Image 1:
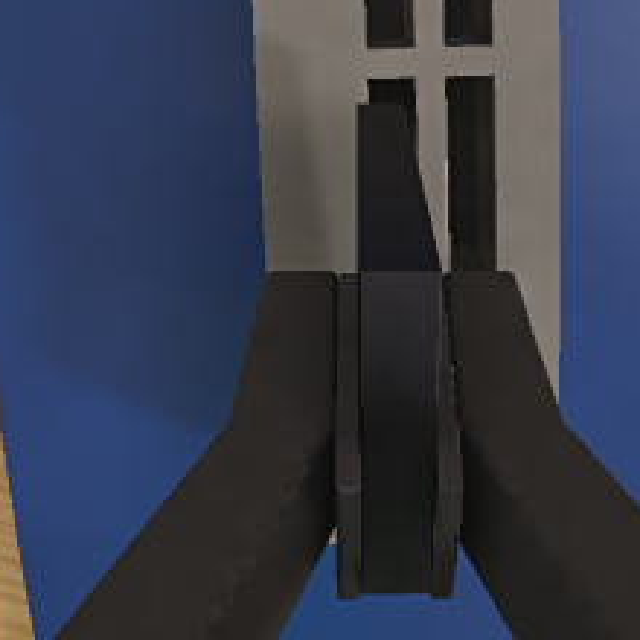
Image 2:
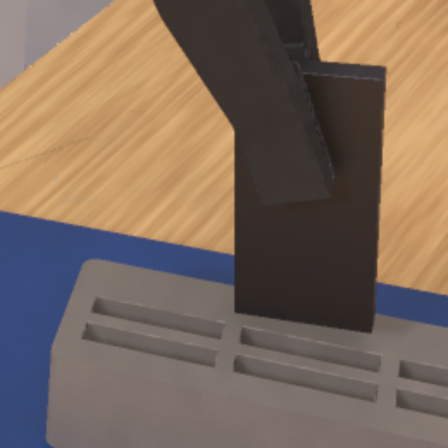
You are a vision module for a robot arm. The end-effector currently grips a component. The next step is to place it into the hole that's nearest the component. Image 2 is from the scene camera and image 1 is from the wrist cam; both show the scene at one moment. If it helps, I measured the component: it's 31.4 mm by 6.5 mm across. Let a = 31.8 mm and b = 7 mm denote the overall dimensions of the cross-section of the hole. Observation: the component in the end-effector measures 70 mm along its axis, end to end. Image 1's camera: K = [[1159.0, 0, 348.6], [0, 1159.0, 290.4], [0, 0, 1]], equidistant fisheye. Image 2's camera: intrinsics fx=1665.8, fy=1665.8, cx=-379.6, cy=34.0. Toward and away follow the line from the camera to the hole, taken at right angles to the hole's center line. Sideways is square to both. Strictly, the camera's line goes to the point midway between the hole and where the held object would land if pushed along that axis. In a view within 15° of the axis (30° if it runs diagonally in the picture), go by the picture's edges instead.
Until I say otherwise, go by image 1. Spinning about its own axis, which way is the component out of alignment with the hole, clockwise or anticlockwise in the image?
It's out clockwise.

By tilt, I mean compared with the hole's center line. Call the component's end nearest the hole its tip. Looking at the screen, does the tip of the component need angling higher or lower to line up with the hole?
Lower

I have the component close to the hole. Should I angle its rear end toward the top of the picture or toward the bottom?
Top

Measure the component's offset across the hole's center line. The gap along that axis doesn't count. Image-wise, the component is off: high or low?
Low

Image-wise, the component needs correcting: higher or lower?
Higher

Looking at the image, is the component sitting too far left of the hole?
Yes

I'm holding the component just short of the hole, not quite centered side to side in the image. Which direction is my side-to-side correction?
Rightward.

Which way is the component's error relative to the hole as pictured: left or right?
Left
